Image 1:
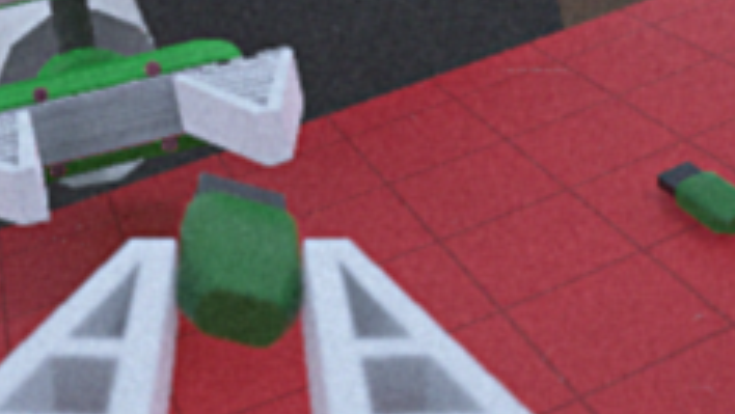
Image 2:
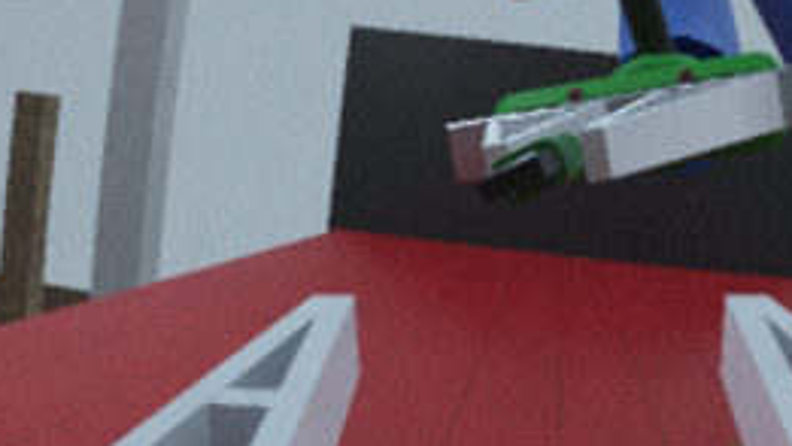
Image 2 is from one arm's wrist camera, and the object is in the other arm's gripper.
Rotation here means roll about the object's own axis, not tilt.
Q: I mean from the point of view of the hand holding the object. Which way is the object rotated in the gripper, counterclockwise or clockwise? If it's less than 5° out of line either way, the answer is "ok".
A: Clockwise
